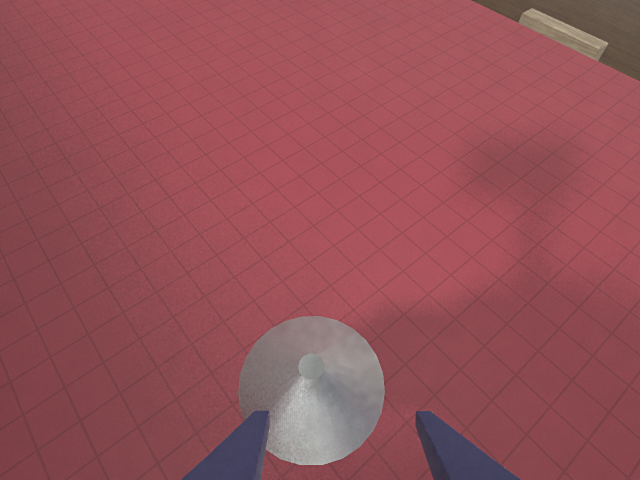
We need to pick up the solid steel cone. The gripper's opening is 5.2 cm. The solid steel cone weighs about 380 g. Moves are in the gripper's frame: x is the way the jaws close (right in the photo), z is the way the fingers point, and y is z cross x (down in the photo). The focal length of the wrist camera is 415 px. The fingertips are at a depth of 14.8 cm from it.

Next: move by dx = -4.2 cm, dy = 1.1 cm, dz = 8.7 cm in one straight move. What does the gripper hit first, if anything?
The solid steel cone

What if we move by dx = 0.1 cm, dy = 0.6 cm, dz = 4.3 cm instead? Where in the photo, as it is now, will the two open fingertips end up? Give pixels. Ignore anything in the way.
(282, 373) and (395, 374)

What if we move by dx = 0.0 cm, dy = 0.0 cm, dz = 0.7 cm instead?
(271, 406) and (411, 407)

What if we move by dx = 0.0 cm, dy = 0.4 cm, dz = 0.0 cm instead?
(270, 427) and (415, 427)

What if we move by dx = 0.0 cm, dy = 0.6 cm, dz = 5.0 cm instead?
(281, 366) and (390, 367)
